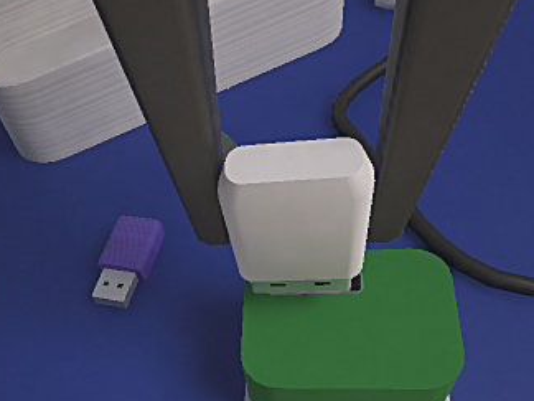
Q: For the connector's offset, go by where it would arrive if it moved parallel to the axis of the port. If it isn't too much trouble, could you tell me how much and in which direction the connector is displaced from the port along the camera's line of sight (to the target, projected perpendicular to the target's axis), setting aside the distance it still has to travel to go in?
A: 6.3 mm toward the camera
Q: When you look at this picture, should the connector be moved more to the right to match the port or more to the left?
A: right
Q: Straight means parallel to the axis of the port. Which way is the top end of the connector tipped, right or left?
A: It's tipped left.
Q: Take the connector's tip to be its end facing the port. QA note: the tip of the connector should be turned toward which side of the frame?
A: Left
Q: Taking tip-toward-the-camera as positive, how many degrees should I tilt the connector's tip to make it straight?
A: 9 degrees
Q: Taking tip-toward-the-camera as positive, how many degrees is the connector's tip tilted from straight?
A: -9 degrees
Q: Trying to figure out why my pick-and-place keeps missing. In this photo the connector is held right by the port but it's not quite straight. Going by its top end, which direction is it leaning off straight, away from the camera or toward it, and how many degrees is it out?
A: Toward the camera, 9°
